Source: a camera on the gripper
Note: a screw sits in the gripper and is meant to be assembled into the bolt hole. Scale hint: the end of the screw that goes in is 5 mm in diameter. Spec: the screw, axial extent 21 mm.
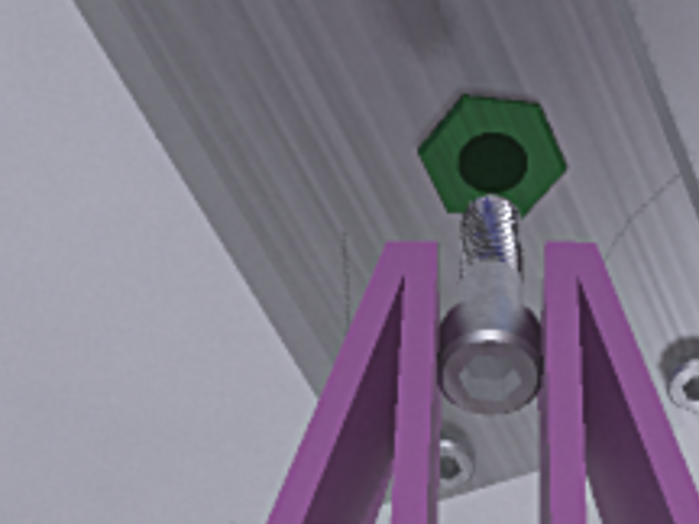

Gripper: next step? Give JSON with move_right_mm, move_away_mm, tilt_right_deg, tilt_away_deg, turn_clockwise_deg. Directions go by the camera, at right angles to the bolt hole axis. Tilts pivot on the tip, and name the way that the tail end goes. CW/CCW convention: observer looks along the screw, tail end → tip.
{"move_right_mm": 0.1, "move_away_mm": 0.0, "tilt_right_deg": 0, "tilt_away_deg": 0, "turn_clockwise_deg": 0}
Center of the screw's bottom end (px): (491, 220)
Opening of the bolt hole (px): (492, 163)
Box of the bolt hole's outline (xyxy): [457, 131, 528, 193]
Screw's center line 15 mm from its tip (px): (490, 327)
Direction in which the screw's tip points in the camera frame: [0.03, -0.61, 0.80]
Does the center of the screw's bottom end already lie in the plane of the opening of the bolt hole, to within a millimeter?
No
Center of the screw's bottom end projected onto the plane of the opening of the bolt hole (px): (491, 163)
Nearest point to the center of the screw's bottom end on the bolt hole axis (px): (492, 220)
